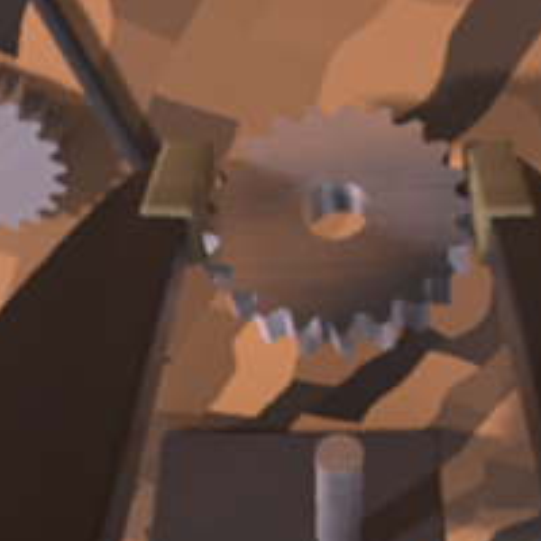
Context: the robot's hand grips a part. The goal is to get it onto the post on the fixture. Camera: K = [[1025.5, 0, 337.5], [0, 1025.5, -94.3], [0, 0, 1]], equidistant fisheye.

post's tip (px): (339, 453)
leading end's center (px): (340, 239)
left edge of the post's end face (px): (315, 453)
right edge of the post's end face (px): (363, 453)
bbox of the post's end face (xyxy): [315, 433, 363, 473]
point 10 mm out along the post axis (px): (339, 429)
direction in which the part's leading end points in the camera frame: [0.08, 0.75, 0.65]
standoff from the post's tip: 69.1 mm
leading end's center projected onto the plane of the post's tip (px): (339, 453)
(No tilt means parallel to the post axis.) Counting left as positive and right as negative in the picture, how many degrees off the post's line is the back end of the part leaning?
4.8°
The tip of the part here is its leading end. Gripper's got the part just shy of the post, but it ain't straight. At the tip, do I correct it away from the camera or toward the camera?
Toward
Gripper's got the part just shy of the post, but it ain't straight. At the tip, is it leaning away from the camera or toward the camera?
Away
